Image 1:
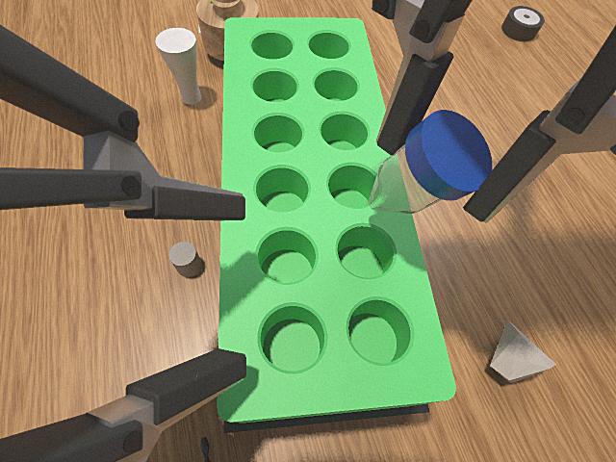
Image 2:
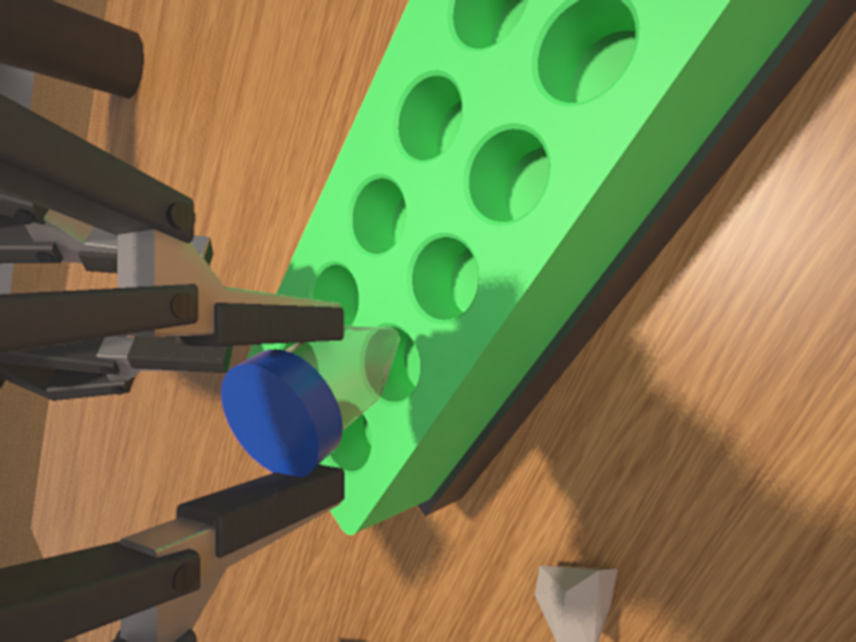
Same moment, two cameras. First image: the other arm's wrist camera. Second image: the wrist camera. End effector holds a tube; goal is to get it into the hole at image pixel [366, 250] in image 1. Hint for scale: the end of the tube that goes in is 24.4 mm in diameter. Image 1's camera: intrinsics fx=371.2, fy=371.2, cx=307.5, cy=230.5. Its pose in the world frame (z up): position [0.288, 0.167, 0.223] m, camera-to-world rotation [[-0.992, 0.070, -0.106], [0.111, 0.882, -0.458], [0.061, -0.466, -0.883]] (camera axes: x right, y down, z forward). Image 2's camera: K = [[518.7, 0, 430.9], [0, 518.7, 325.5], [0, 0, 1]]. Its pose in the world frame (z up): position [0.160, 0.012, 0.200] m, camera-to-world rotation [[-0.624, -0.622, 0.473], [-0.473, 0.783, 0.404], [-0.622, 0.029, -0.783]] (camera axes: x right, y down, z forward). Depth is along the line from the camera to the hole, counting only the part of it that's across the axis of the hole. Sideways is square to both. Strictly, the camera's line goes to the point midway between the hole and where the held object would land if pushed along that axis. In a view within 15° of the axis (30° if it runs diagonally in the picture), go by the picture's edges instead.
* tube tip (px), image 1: (374,203)
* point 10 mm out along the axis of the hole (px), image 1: (370,240)
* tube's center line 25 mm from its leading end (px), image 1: (408,181)
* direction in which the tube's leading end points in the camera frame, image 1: [-0.38, 0.28, 0.88]
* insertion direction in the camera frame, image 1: [-0.06, 0.47, 0.88]
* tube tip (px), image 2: (391,336)
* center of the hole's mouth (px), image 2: (388,364)
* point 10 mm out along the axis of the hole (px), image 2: (367,367)
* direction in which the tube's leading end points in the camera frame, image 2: [0.48, -0.37, 0.79]
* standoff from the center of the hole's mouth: 13 mm
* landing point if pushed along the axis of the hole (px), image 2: (418,334)
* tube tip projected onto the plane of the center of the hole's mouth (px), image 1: (368,218)
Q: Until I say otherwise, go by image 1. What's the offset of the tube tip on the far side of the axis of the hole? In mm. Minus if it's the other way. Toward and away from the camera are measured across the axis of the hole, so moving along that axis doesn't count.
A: +16
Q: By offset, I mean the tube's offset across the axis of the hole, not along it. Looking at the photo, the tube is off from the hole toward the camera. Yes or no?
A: No
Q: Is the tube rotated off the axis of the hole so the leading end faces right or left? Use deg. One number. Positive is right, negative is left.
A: -21
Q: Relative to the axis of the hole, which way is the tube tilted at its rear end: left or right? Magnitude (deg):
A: 21° right
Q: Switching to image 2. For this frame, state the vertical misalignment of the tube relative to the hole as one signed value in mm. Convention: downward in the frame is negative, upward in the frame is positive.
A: +9 mm
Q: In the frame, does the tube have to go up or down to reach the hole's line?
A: It has to go down in the frame.
